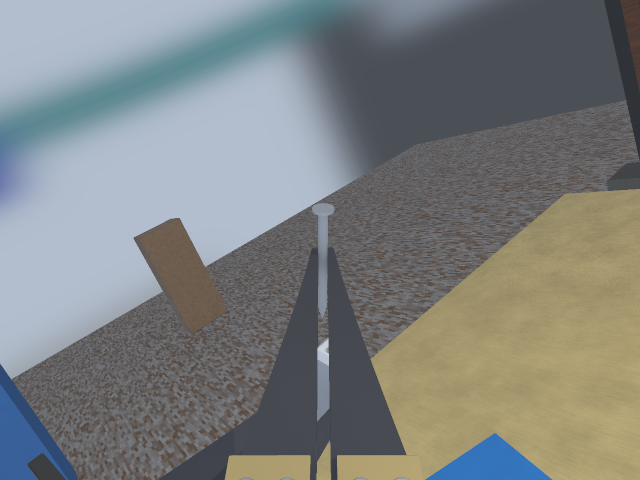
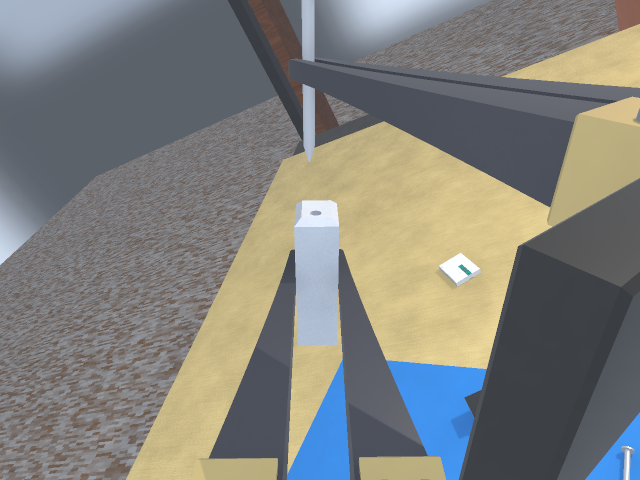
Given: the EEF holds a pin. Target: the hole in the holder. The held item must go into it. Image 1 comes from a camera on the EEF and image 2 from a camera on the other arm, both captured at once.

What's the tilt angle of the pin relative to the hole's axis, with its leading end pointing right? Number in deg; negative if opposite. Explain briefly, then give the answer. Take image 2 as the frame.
Leading end at [309, 161]
30 mm back along its center line: [308, 58]
If it were straight, that would be at [307, 58]
The difference has a component of 0.7 px right
At about 3.58 px/mm, that's 0.7 / 3.58 = 0.2 mm
Its tail end leans asin(0.2 / 30) = 0° that way
So: 0

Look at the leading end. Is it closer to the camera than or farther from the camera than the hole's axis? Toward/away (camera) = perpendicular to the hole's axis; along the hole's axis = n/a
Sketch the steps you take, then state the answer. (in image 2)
Image 2: leading end at [309, 161], hole at [315, 213]
Image 1: leading end at [322, 316], hole at [329, 350]
Let g be the gap along the axis, d the offset away from image 2's camera, and s the offset to the right in image 2
s ≈ -1.9 mm
In image 2 it looks 15.8 mm out along the axis: 0.91 g + 0.42 d = 15.8
In image 1 it looks -3.1 mm across the axis (right is positive): 0.6 d + 0.8 s = -3.1
Solving: g = 18.6 mm, d = -2.6 mm
So: closer
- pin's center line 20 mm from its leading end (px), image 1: [322, 275]
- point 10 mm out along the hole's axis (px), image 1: [330, 332]
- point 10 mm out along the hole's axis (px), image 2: [315, 184]
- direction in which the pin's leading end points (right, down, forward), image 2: [0.00, 0.89, 0.47]
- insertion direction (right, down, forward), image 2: [0.00, 0.88, 0.47]
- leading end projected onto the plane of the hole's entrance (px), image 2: [310, 216]
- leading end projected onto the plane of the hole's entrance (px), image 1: [322, 351]
